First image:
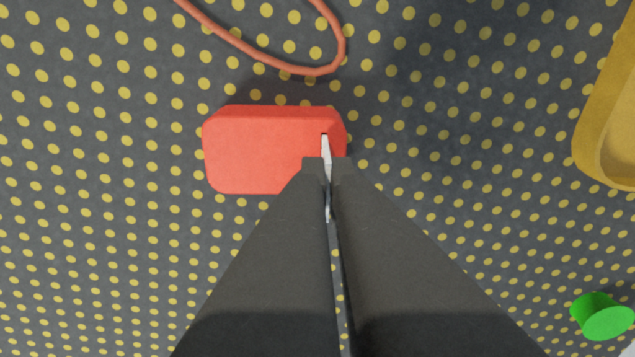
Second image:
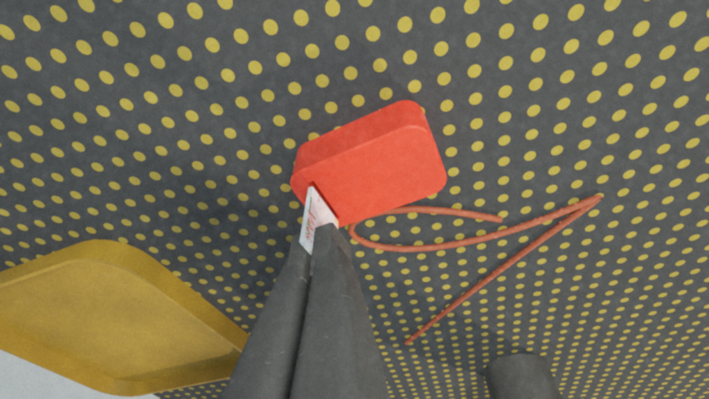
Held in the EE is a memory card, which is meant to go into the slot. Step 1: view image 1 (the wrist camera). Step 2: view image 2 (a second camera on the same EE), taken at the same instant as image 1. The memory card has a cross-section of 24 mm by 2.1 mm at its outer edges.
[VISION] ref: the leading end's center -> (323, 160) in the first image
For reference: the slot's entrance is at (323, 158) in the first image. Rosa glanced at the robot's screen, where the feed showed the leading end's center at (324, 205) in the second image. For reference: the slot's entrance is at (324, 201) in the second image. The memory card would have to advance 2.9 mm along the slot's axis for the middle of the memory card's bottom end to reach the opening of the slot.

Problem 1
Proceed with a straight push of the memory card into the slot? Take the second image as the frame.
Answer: Yes. It's lined up and straight, so push it straight in.
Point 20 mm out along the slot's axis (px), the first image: (325, 176)
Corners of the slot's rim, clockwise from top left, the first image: (320, 132), (327, 132), (325, 182), (319, 182)
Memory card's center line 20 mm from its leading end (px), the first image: (325, 179)
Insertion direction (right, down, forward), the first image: [-0.02, -0.43, 0.90]
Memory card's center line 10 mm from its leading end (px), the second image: (322, 220)
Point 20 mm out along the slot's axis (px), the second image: (321, 232)
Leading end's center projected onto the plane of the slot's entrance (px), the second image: (324, 201)
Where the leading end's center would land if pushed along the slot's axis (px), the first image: (323, 158)
